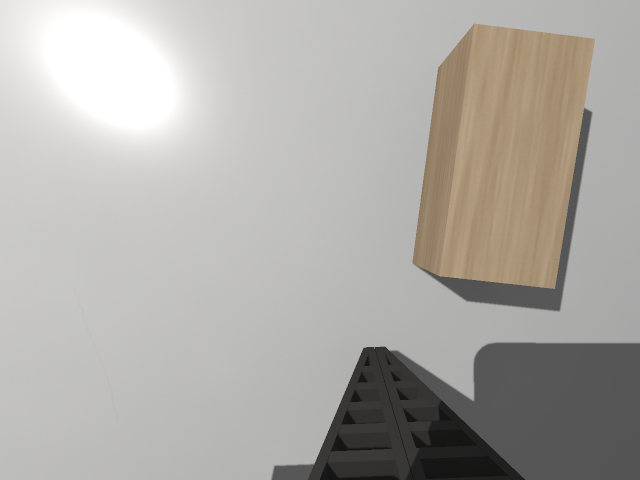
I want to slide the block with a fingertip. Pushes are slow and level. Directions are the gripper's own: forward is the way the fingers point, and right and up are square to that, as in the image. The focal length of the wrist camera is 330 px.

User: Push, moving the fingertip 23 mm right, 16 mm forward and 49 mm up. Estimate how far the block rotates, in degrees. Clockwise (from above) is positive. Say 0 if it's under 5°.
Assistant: 11
